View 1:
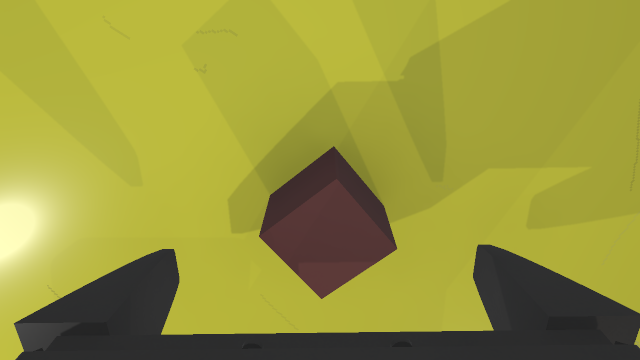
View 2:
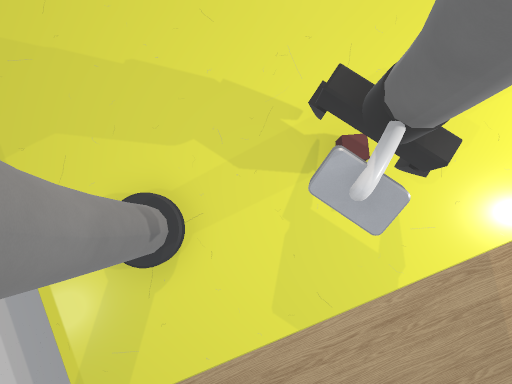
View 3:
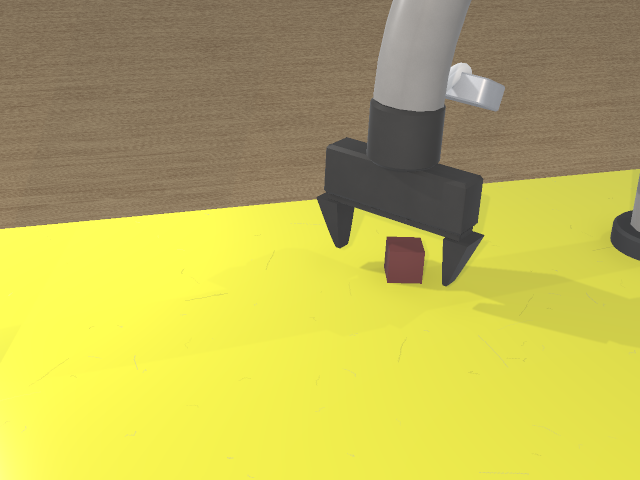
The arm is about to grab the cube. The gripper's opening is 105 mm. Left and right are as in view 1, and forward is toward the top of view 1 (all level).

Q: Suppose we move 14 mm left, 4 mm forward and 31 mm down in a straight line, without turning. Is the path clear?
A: No.
